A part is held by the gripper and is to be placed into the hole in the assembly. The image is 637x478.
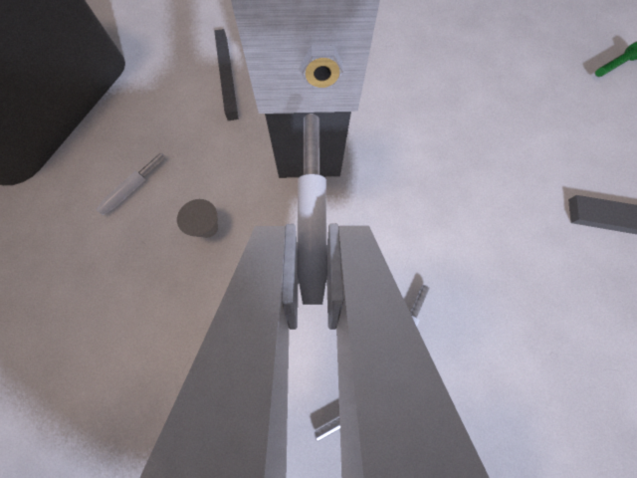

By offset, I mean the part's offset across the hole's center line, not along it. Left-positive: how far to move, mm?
-3.5 mm
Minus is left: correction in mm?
3.5 mm
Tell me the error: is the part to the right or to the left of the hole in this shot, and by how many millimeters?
To the left, 3.5 millimeters
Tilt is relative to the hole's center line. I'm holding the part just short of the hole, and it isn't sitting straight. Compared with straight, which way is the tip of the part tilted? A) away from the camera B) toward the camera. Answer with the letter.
B
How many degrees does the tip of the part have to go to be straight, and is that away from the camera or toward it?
6°, away from the camera
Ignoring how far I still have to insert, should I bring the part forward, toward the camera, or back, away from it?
I should bring it forward.
